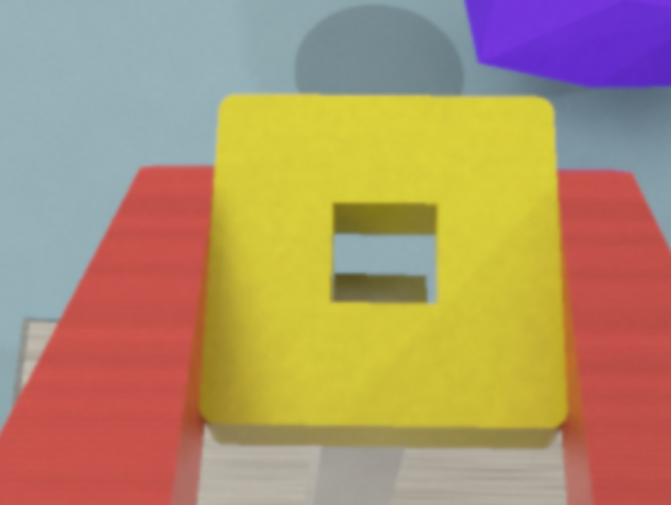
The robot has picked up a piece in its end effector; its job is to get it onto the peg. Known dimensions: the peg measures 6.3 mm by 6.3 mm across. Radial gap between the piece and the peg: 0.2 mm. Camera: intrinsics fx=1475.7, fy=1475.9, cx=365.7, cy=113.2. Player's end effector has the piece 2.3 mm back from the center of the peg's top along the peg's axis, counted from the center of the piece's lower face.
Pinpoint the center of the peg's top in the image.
[381, 315]

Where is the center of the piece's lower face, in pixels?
[384, 282]

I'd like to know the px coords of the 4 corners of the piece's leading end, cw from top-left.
[227, 130], [544, 134], [557, 450], [208, 446]

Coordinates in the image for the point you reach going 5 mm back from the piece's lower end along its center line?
[384, 255]

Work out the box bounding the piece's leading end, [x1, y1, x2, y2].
[208, 130, 557, 450]

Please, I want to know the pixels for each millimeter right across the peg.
15.0

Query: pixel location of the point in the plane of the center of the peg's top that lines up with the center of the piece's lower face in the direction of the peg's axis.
[381, 298]

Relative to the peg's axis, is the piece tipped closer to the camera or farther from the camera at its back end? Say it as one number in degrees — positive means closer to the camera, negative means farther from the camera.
8

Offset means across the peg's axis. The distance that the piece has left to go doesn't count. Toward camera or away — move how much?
1 mm toward the camera.

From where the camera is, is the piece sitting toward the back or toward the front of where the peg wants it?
back

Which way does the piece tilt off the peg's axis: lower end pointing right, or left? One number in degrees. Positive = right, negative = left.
3

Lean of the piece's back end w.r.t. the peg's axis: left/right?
Left

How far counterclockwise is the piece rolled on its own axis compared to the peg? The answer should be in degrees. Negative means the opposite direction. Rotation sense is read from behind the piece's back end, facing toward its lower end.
-1

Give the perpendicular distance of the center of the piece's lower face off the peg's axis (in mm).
1 mm
